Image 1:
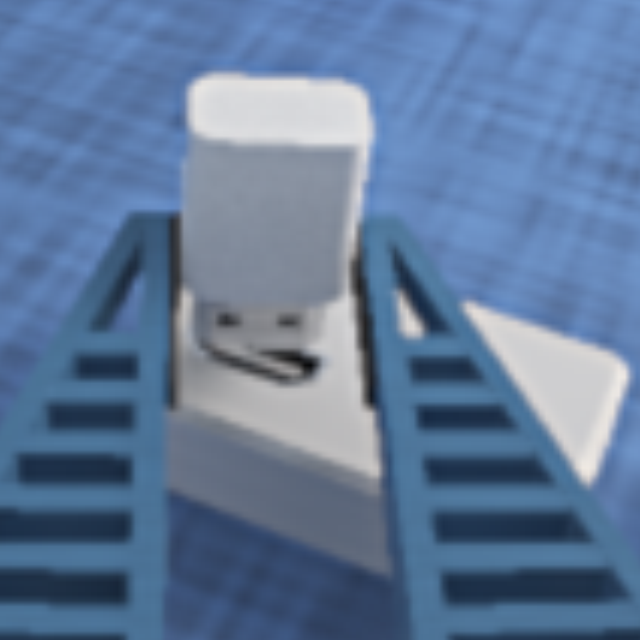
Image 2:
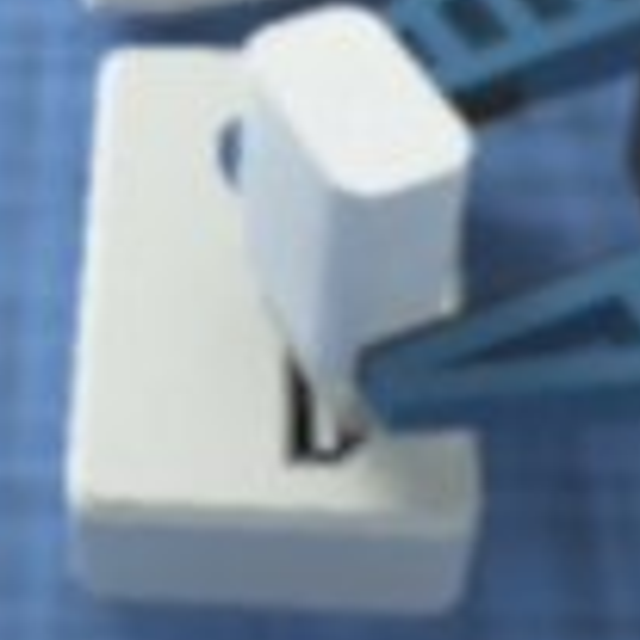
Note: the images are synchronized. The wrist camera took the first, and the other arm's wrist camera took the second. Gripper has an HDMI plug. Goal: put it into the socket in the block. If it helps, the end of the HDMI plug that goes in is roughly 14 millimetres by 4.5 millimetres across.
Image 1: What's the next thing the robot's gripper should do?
Twist the HDMI plug 26.8° clockwise, as seen from its tail end. Then guide it straight in.
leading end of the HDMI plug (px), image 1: [255, 335]
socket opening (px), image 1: [253, 351]
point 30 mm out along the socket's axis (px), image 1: [269, 125]
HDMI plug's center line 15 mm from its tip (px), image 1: [267, 228]
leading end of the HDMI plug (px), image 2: [327, 363]
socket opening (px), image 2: [324, 382]
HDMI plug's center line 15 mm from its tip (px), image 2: [340, 238]
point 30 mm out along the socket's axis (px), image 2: [353, 128]
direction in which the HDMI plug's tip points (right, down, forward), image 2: [0.04, 0.70, 0.71]
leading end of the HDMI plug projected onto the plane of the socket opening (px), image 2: [325, 381]
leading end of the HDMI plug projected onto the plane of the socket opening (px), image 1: [254, 352]
